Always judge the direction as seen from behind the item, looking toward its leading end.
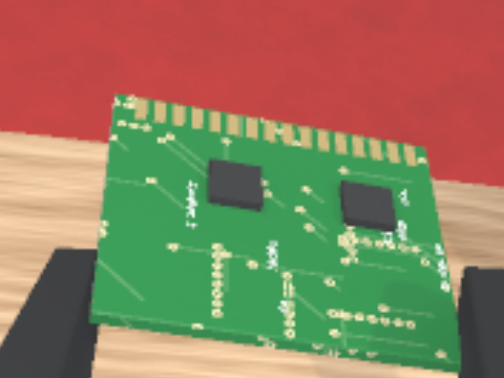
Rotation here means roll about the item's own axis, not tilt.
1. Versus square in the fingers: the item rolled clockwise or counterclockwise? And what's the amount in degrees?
11° clockwise
